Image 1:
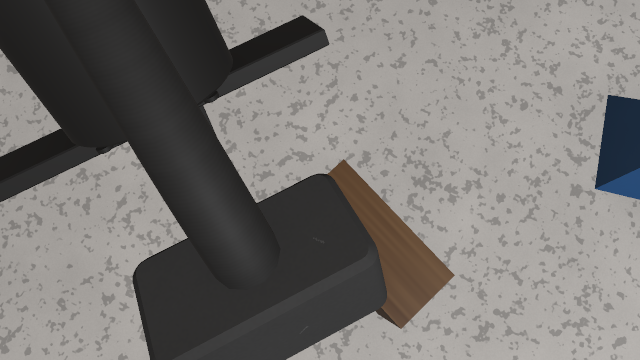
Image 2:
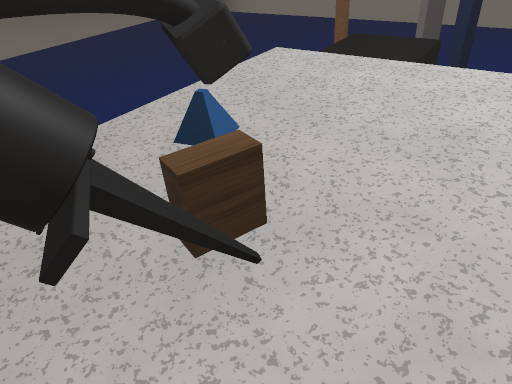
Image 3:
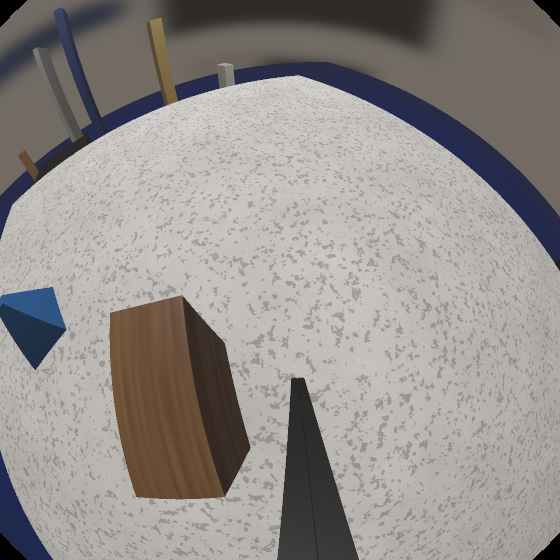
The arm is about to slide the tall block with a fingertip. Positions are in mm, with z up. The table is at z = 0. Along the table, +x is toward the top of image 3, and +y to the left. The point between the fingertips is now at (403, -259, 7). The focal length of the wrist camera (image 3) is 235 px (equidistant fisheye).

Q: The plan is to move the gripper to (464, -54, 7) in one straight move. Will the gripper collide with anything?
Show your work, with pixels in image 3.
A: Path of the gripper's tip: (297, 379) to (53, 273)
Height above the table: 7 mm to 7 mm
After 16 mm, a finger hits the tall block at (230, 483).
Answer: Yes.

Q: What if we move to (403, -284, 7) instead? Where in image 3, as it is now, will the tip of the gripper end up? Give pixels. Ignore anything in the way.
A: (345, 377)

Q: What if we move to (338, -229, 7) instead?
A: (237, 497)

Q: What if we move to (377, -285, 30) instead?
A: (364, 431)

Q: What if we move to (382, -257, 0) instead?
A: (291, 418)

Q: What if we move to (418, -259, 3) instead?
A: (296, 350)
